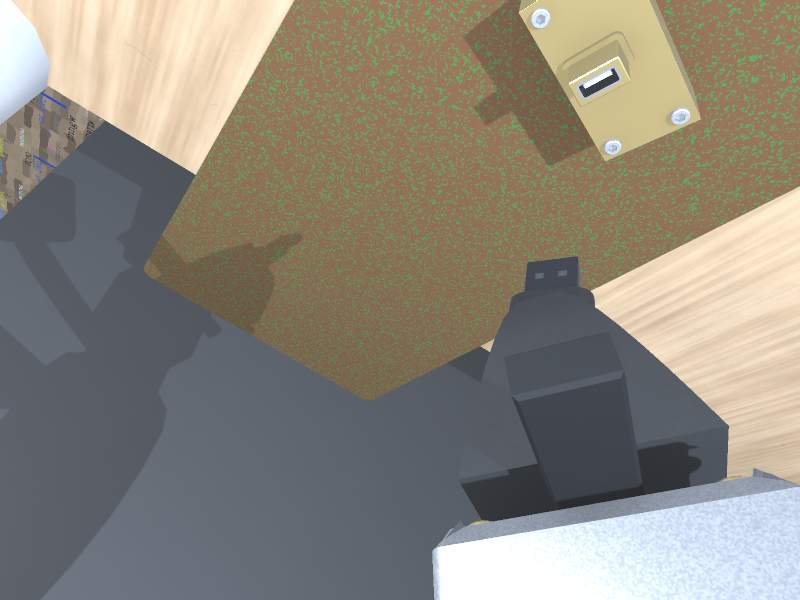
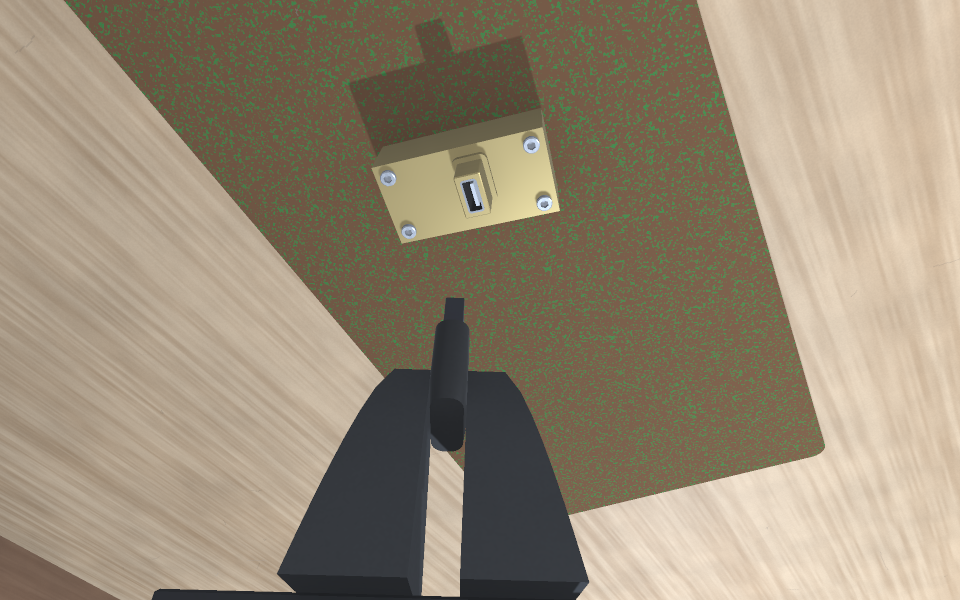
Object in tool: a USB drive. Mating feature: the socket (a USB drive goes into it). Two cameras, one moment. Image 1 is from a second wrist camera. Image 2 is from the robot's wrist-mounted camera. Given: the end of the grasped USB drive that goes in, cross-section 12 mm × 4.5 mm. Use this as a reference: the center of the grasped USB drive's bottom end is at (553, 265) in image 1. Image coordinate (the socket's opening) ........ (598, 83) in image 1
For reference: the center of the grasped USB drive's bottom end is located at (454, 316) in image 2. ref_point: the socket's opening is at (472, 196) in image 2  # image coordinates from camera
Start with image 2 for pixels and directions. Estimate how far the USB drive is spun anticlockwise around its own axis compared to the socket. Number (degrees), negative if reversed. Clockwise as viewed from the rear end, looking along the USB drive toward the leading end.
-17
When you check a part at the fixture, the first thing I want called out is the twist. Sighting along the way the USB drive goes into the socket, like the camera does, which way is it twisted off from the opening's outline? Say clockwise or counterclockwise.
clockwise
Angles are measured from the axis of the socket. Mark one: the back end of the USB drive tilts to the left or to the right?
right
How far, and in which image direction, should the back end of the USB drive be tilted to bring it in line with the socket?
3° to the left
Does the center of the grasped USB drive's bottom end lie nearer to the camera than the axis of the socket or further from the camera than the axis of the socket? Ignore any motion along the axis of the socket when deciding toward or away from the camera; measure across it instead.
nearer
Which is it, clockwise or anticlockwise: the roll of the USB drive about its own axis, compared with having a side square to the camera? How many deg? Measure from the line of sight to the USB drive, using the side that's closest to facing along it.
anticlockwise, 3°
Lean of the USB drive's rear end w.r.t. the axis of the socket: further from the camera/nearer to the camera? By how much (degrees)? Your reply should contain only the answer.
0°
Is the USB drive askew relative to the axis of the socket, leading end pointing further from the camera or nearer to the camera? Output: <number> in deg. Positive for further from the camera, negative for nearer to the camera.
0
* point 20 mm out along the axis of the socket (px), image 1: (599, 114)
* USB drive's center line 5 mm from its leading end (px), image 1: (552, 279)
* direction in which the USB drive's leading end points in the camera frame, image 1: [0.23, -0.71, 0.67]
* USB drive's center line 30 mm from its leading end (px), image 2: (448, 408)
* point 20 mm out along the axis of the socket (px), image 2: (468, 221)
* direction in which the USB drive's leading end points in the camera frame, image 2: [0.01, -0.60, 0.80]
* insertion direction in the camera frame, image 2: [0.07, -0.59, 0.80]
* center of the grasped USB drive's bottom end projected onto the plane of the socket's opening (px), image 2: (479, 169)
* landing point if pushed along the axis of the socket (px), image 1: (564, 85)
